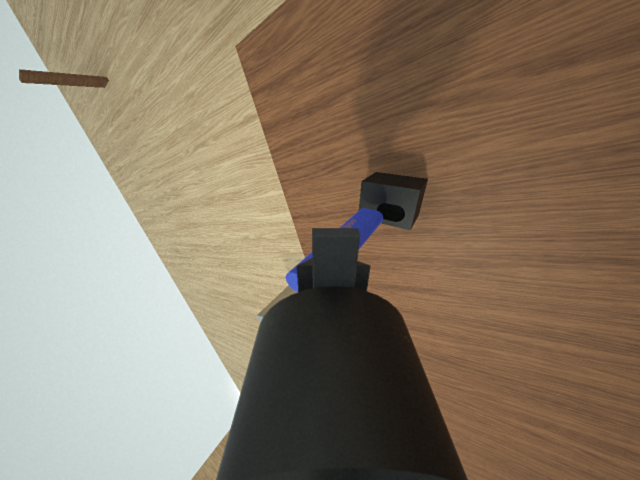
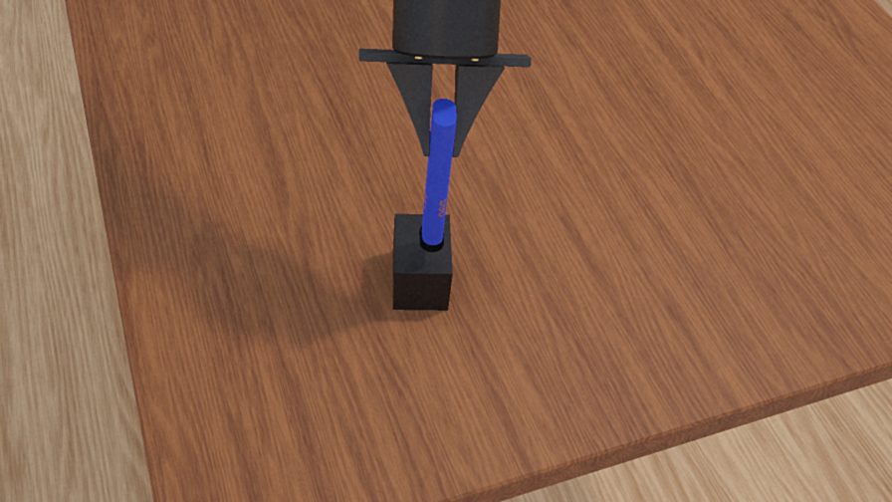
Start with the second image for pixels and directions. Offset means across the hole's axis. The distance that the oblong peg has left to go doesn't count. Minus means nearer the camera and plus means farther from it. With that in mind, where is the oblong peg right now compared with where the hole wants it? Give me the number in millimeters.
-14 mm
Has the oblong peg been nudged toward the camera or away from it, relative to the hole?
Toward it
